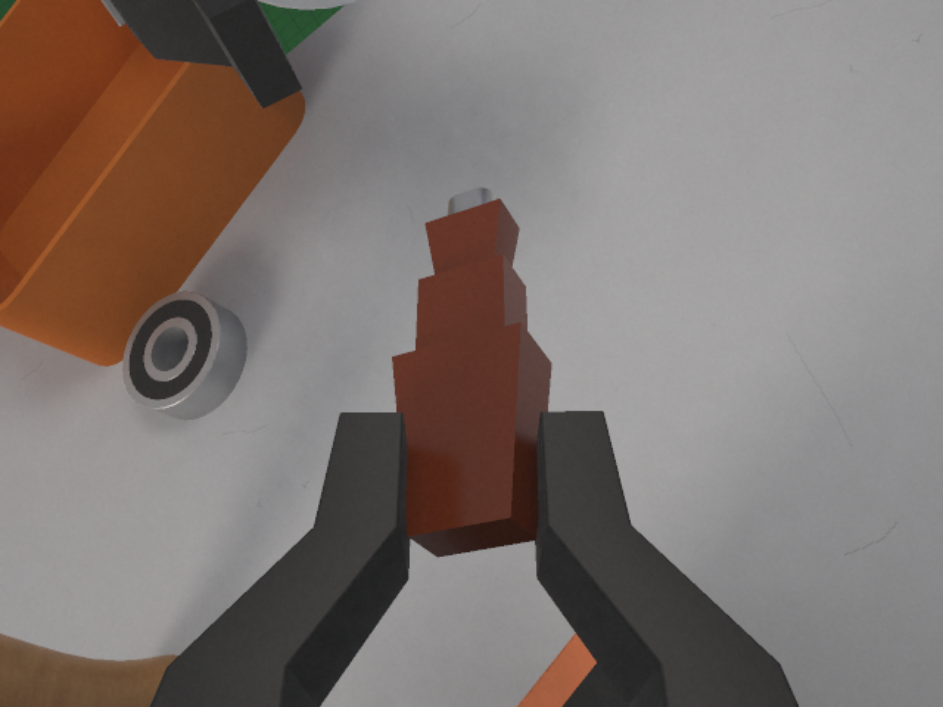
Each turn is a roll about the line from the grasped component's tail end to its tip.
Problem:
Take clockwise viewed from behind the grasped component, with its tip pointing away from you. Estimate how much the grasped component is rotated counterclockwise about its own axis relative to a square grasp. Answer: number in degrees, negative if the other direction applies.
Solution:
25

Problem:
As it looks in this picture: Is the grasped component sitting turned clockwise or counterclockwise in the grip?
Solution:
Counterclockwise

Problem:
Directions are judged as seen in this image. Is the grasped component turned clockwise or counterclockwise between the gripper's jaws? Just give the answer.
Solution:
Counterclockwise
